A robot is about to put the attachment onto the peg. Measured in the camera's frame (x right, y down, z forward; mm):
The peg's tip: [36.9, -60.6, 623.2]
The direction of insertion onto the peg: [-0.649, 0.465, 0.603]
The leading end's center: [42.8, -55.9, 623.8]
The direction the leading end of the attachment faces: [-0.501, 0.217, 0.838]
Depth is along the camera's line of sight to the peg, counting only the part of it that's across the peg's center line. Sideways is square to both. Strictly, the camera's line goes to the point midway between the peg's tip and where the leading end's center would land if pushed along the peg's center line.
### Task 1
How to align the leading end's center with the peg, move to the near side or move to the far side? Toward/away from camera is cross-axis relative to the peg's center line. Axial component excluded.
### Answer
Near side
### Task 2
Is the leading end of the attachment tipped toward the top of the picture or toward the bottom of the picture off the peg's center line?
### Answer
Up
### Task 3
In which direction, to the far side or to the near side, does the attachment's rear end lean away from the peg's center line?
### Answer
Near side
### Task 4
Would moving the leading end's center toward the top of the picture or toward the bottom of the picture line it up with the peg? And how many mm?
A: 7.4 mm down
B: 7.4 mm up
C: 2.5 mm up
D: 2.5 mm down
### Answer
B
